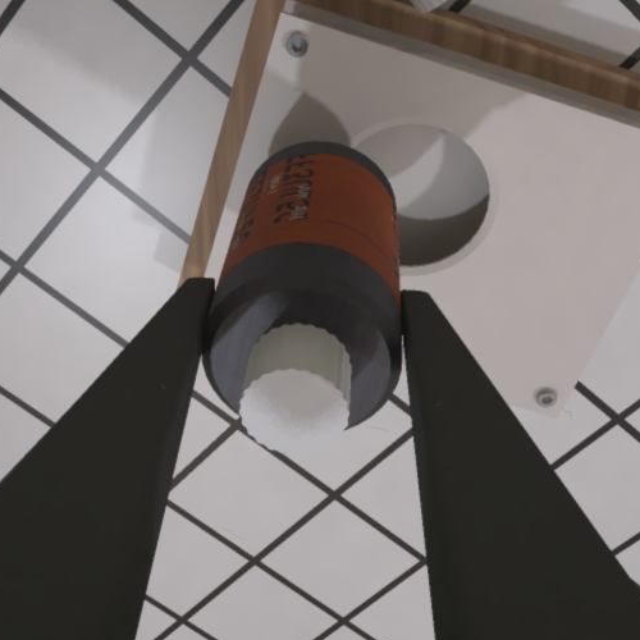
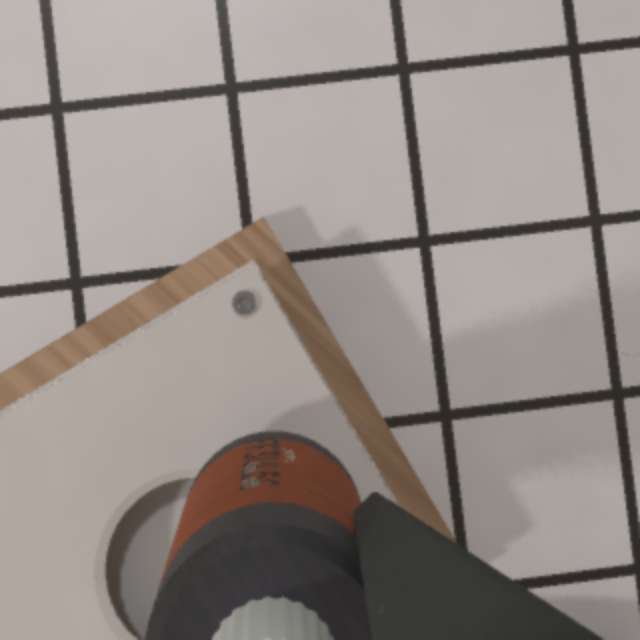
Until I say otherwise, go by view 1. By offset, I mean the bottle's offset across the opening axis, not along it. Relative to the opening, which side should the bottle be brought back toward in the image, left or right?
Right

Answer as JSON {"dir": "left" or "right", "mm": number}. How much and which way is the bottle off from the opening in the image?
{"dir": "left", "mm": 20.5}

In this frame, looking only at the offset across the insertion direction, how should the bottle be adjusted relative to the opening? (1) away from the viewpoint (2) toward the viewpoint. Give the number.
1

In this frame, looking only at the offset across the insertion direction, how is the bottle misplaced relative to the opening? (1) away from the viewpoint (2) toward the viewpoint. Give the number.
2

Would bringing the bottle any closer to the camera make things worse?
Yes

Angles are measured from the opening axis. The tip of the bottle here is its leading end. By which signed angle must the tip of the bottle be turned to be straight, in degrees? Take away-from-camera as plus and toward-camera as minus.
+2°

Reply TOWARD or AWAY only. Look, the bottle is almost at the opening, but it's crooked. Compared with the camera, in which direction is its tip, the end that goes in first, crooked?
TOWARD

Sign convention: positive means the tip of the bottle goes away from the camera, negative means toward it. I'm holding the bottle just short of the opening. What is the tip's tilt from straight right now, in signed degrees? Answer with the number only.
-2
